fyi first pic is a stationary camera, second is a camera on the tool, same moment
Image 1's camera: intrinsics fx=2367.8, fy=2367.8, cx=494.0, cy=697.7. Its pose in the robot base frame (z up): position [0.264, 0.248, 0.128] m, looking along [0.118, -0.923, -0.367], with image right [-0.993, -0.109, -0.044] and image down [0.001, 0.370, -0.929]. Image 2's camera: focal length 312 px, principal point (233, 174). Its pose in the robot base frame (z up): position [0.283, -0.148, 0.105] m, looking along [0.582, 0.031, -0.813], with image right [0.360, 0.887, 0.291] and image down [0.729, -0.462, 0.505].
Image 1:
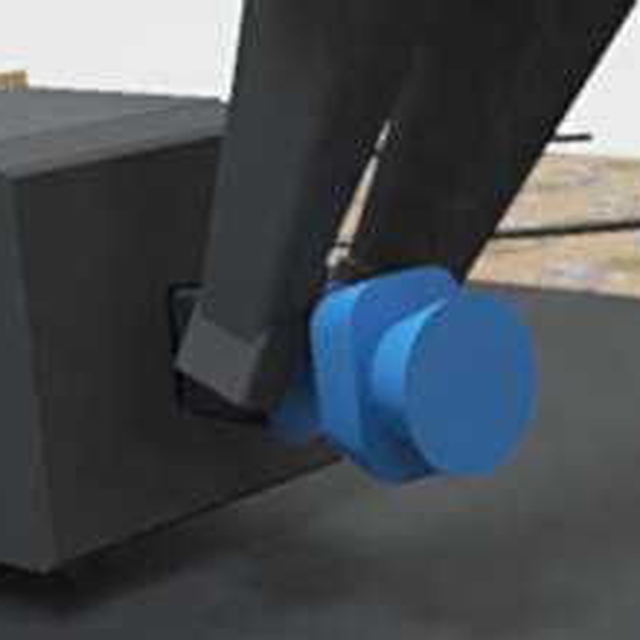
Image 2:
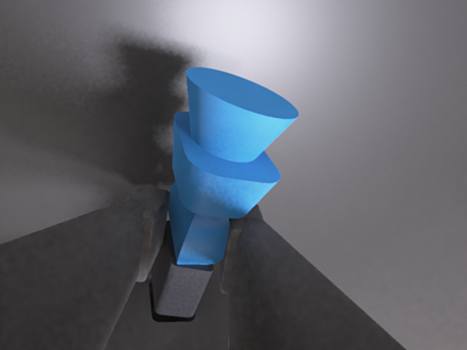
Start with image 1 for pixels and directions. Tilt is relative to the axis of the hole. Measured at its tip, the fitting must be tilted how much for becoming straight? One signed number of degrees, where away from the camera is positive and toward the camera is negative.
-11.1°
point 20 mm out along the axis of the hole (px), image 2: (173, 252)
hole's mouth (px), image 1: (198, 344)
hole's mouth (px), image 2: (170, 293)
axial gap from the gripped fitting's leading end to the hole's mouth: 2.0 mm
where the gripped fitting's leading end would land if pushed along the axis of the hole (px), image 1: (198, 345)
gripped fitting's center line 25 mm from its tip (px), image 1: (286, 358)
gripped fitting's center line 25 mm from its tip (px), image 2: (188, 239)

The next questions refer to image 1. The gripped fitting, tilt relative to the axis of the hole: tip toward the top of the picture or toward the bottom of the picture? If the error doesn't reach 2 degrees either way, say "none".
none
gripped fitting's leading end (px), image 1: (206, 346)
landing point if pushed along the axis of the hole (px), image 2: (170, 293)
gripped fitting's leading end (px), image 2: (170, 289)

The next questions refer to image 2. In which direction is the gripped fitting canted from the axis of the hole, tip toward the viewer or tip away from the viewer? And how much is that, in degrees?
1.4 degrees away
